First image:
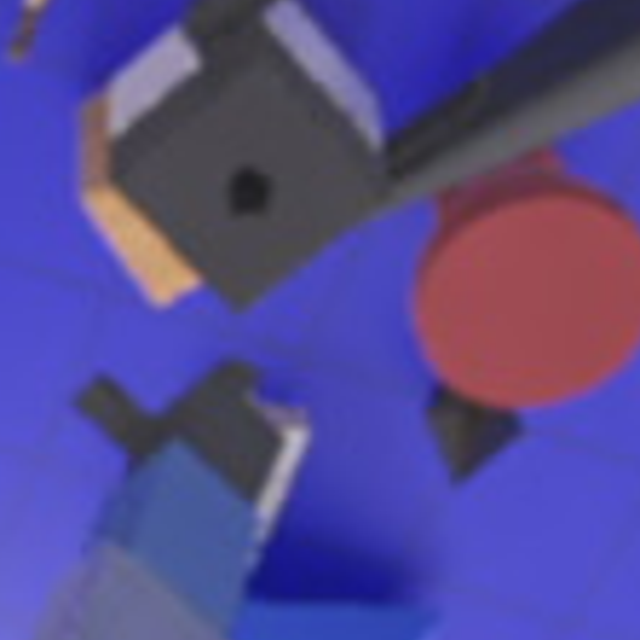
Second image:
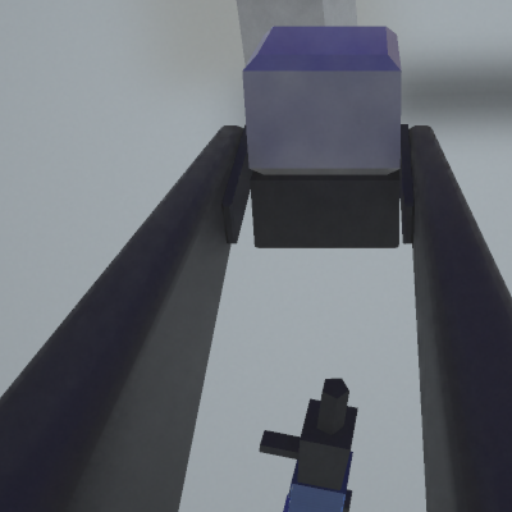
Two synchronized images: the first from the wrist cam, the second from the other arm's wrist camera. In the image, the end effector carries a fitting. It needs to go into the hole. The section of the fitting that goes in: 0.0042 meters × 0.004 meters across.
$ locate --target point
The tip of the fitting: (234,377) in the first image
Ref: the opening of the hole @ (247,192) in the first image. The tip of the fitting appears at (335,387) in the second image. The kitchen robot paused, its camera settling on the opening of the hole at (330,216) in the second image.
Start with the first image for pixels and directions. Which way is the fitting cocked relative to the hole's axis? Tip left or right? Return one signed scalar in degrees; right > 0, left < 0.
12
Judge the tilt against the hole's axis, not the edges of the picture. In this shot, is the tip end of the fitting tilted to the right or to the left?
It's tilted to the right.
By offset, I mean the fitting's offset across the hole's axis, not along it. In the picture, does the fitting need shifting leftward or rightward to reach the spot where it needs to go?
It needs shifting rightward.
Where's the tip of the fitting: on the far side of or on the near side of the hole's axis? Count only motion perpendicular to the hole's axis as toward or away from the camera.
Far side
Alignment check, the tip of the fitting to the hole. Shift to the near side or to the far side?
Near side
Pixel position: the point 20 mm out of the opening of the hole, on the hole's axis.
(253,300)
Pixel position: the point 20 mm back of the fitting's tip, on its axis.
(180,518)
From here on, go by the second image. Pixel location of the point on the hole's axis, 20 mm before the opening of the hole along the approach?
(333,341)
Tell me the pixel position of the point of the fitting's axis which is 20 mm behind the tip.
(322,469)
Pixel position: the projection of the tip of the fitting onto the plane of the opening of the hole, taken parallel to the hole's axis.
(330,209)
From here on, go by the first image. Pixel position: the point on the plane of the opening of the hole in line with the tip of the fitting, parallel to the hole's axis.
(227,206)
